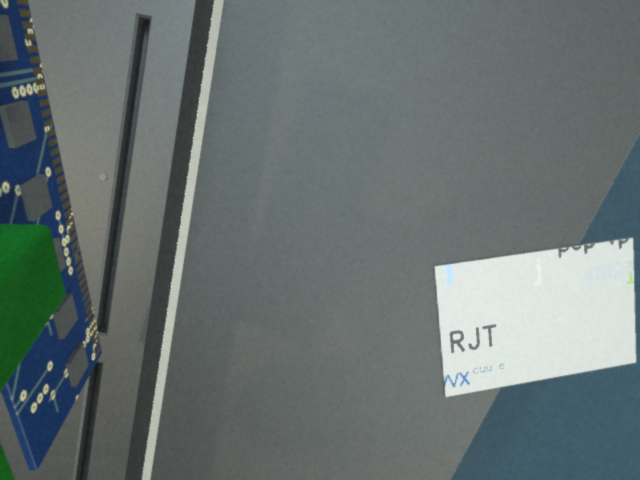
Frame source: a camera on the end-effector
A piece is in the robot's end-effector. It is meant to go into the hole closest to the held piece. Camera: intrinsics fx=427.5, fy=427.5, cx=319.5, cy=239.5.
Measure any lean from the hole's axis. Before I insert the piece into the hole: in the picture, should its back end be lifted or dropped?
Lifted
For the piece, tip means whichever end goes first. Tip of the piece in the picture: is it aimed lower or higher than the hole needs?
higher
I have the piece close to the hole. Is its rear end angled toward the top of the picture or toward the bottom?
Bottom
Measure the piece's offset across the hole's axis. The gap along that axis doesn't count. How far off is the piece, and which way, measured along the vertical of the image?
5.1 mm toward the bottom
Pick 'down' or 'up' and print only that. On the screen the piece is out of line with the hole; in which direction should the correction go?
up
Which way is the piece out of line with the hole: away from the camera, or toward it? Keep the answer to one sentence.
It is out of line away from the camera.
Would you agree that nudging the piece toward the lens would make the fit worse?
No
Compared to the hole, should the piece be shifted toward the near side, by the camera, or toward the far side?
Toward the near side, 1.6 mm.
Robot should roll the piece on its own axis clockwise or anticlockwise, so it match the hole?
clockwise
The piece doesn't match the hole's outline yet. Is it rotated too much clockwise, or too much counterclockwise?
It's rotated too much counterclockwise.
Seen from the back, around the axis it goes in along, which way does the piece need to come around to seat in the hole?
Clockwise
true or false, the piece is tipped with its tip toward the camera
false
